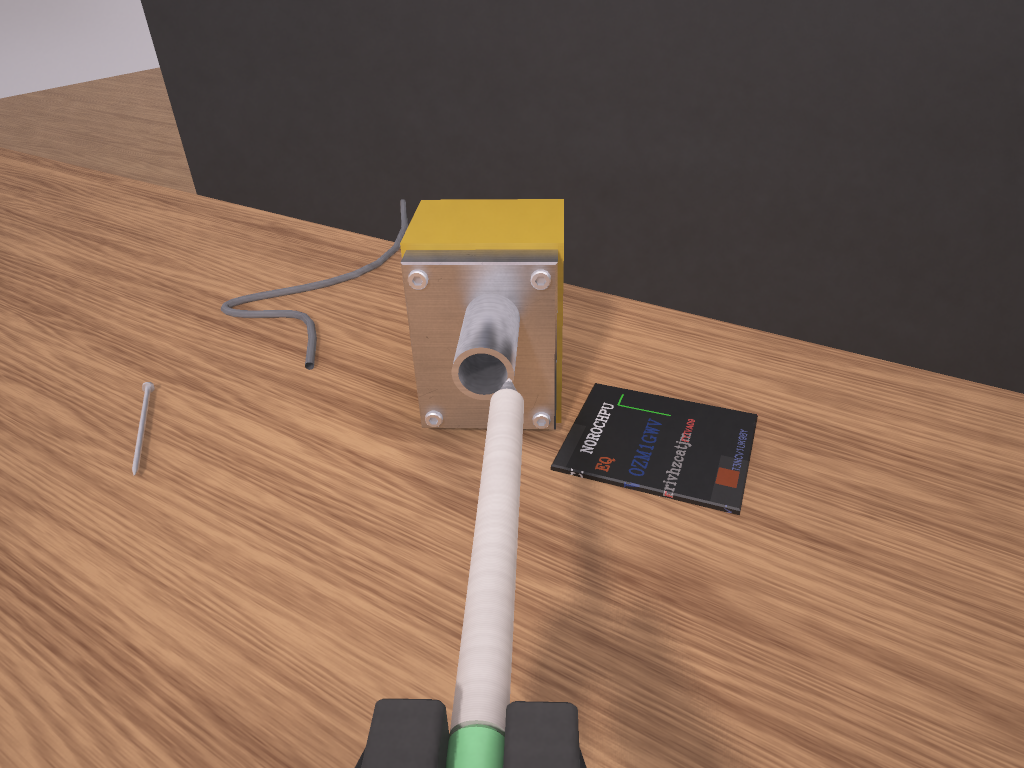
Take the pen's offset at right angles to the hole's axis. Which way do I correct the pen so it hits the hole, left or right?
left
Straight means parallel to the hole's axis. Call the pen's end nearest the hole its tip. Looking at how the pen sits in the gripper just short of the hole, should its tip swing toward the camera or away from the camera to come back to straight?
Its tip should swing 2° toward the camera.
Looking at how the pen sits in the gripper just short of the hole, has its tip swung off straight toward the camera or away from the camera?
Its tip has swung 2° away from the camera.
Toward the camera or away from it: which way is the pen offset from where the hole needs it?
Toward
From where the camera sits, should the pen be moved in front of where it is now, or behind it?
behind
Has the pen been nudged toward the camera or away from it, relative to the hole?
Toward it
